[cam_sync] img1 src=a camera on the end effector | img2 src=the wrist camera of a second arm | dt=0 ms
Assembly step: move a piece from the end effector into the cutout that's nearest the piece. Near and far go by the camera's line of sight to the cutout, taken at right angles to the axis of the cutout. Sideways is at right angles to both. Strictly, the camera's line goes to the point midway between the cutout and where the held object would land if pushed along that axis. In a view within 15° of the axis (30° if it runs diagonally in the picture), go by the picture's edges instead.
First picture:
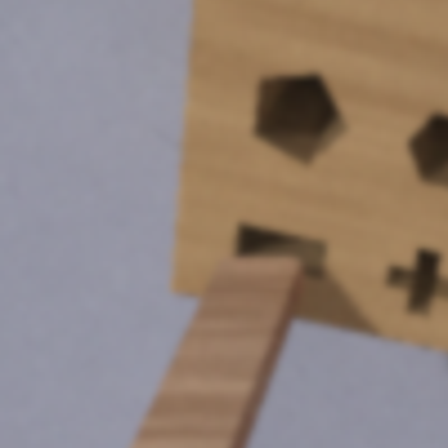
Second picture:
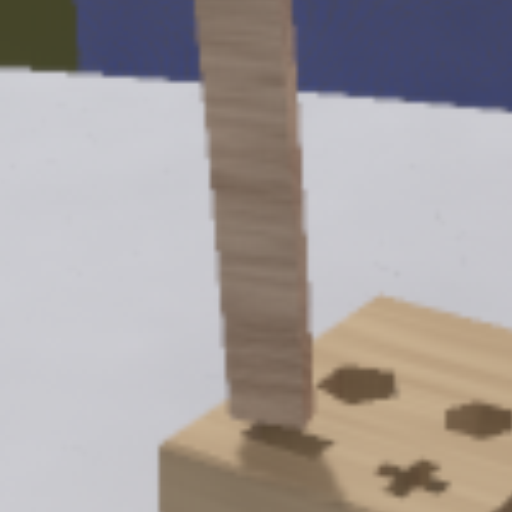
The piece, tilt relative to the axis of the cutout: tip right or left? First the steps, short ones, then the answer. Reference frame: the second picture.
Tip at (272, 418)
50 mm back along its center line: (250, 99)
If it were straight, that would be at (267, 87)
The difference has a component of 17.2 px left
At about 7.53 px/mm, that's 17.2 / 7.53 = 2.3 mm
Its rear end leans asin(2.3 / 50) = 3° that way, so its tip points right
Answer: right

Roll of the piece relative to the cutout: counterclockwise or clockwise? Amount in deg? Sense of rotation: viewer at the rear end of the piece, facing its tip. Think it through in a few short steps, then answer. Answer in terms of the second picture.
Across its tip, its midline runs from (238, 413) to (306, 423)
Matched to the cutout, that would run from (242, 408) to (302, 428)
So it's rolled about 13° counterclockwise
Answer: 13° counterclockwise

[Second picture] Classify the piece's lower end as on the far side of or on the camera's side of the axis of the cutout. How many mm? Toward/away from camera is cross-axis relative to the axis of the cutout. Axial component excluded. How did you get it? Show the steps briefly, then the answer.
The second picture: tip at (272, 418), cutout at (287, 438)
The first picture: tip at (264, 270), cutout at (280, 251)
Let g be the gap along the axis, d the offset away from the second picture's camera, and s the offset to the right in the second picture
s ≈ -2.2 mm
In the second picture it looks 2.9 mm out along the axis: 0.87 g + 0.48 d = 2.9
In the first picture it looks 3.5 mm out along the axis: 0.45 g - 0.58 d - 0.68 s = 3.5
Solving: g = 3.7 mm, d = -0.6 mm
Answer: 0.6 mm to the camera's side

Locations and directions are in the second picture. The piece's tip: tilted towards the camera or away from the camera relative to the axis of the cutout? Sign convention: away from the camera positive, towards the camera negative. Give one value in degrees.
5
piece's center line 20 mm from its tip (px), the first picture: (232, 345)
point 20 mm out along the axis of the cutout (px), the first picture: (251, 311)
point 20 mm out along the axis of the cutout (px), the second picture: (286, 314)
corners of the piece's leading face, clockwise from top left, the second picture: (242, 406), (310, 417), (302, 430), (233, 419)
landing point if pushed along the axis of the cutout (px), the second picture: (272, 440)
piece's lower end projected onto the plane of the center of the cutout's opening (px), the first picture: (269, 259)
